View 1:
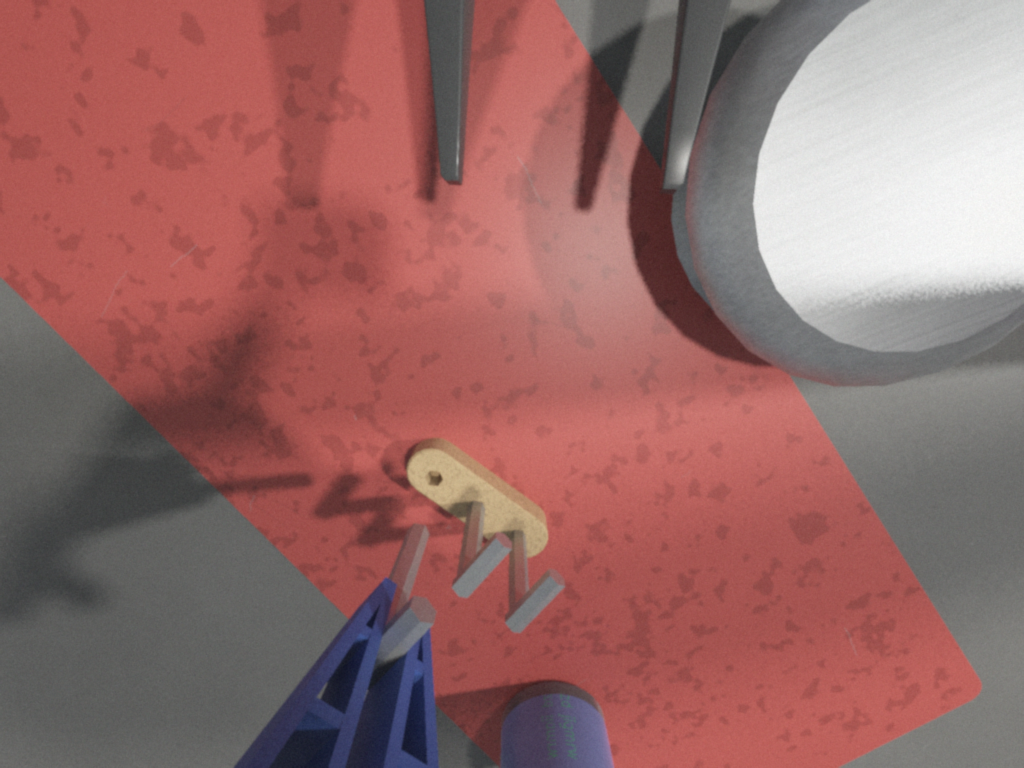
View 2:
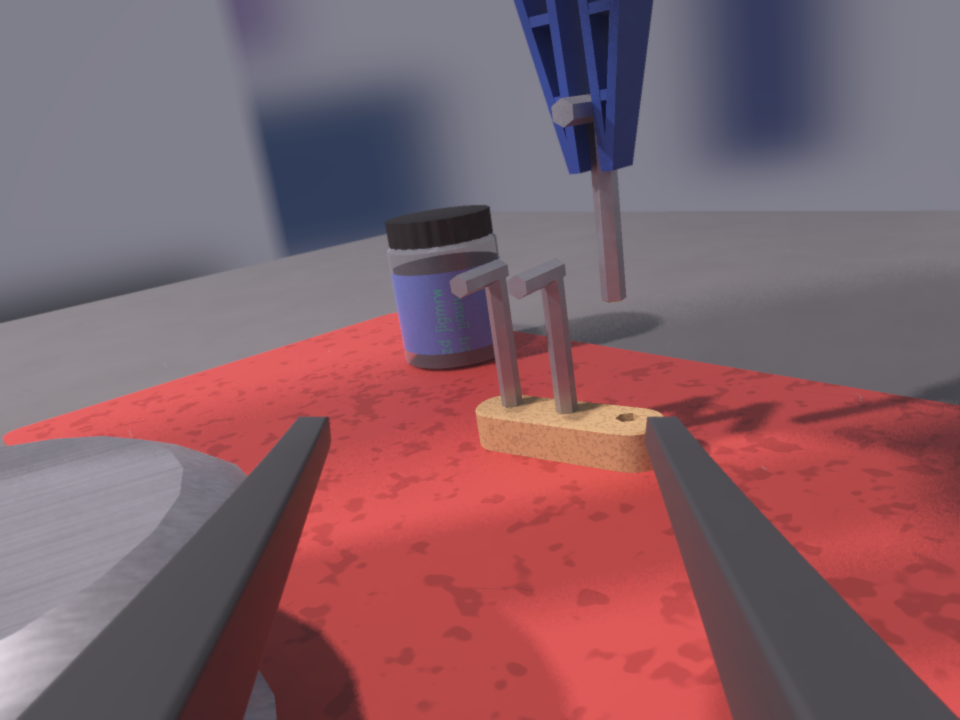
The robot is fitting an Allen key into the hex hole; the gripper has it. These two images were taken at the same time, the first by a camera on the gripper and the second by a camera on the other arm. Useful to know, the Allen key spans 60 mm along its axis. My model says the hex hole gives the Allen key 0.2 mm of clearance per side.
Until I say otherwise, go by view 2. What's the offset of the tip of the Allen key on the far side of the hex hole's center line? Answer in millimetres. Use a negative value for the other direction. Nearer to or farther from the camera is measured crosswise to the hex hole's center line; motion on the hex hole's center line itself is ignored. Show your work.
View 2: tip at (614,299), hex hole at (627,417)
View 1: tip at (418,531), hex hole at (434,478)
Let g be the gap along the axis, d the offset away from view 2's camera, and s the offset to the right in view 2
s ≈ -0.7 mm
In view 2 it looks 36.0 mm out along the axis: 0.92 g + 0.38 d = 36.0
In view 1 it looks 18.3 mm out along the axis: 0.46 g + 0.88 d + 0.13 s = 18.3
Solving: g = 38.9 mm, d = 0.6 mm
Answer: 0.6
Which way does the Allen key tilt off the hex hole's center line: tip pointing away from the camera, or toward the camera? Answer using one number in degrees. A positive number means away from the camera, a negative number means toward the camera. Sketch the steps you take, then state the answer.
If it were straight, the Allen key would be seen about 76° from end-on
It's seen about 75° from end-on
Its rear end leans 76 - 75 = 1° toward the camera, so its tip points away from the camera
Answer: 1
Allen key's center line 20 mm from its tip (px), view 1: (405,567)
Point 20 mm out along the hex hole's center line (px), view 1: (426,502)
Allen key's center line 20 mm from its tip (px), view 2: (609,234)
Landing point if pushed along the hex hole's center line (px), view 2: (625,416)
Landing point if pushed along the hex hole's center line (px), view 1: (435,480)
